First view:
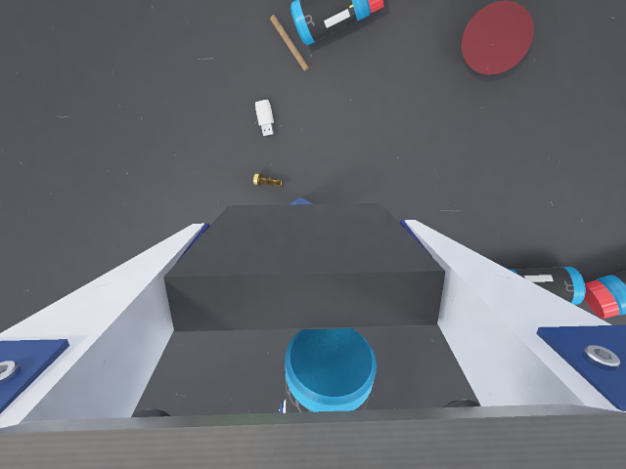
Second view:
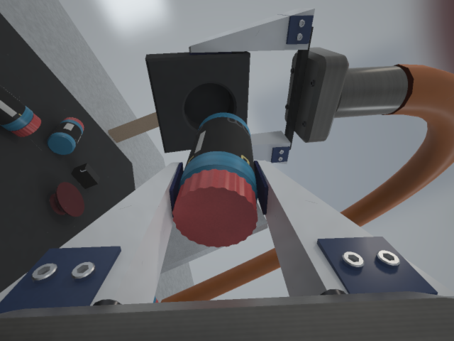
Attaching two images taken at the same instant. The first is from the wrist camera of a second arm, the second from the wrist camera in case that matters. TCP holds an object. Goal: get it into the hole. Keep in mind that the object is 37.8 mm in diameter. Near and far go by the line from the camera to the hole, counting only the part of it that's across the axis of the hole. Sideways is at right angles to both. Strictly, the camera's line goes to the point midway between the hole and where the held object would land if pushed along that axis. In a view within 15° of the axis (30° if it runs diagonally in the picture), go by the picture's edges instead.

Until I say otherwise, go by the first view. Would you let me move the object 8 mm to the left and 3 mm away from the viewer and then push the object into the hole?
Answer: No. Swing the object's back end 3° to the right and 15° toward the viewer, pivoting on its leading end. Then make that move, and slide it straight in.
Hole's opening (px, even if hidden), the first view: (311, 279)
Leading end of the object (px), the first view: (331, 355)
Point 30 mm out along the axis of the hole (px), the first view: (312, 342)
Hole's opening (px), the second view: (210, 110)
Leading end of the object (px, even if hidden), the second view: (224, 137)
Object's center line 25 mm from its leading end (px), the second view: (222, 154)
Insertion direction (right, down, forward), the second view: [-0.23, -0.58, 0.78]
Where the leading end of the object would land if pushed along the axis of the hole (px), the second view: (214, 118)
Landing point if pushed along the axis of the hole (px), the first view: (332, 283)
